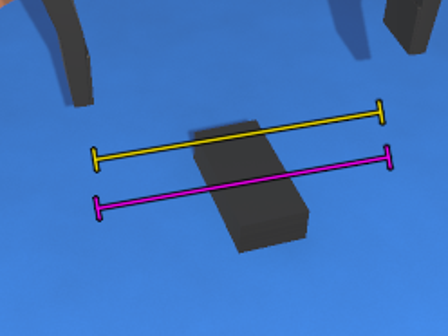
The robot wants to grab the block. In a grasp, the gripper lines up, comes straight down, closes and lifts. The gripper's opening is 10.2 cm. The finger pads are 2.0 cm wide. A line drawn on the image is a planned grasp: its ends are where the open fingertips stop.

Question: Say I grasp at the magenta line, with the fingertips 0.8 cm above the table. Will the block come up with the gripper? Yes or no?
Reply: Yes
